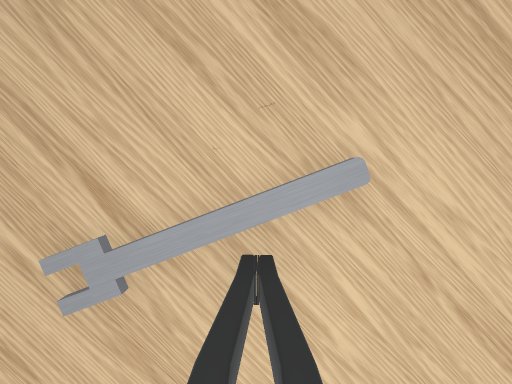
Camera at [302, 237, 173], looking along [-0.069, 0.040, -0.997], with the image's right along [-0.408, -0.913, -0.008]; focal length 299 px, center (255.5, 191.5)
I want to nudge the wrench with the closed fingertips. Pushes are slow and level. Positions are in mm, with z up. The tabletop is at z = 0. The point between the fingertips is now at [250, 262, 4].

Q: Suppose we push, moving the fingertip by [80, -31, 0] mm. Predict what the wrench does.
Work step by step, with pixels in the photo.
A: The push goes from [256, 269] to [248, 119].
In the photo, it goes mostly up.
The center of mass is at [193, 233].
The push's line passes right of the center of mass.
Pushing up, right of the center of mass, turns it counterclockwise.
Answer: It slides, and turns counterclockwise by about 35° (seen from above).

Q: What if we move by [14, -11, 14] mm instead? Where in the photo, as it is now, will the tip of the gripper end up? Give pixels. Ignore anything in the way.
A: [264, 246]
